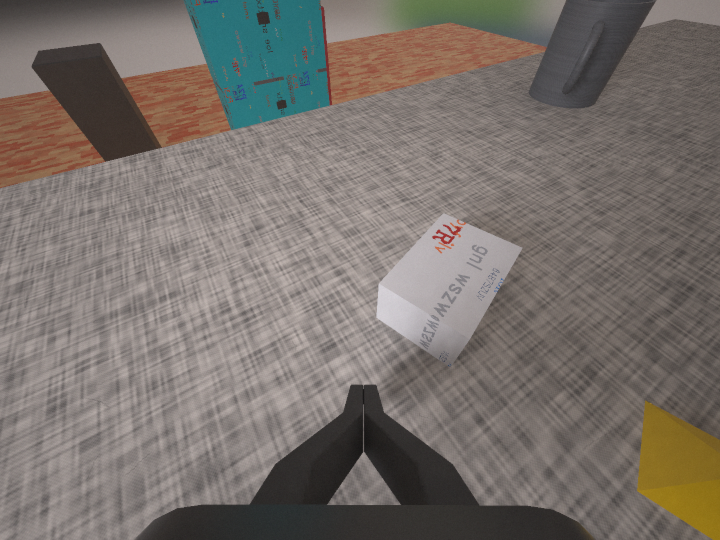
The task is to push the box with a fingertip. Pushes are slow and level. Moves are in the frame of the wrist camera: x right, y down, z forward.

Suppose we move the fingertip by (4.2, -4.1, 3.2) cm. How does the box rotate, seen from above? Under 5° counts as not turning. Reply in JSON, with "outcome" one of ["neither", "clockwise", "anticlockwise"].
{"outcome": "neither"}

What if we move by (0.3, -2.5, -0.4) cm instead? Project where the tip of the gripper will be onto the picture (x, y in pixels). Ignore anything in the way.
(369, 352)
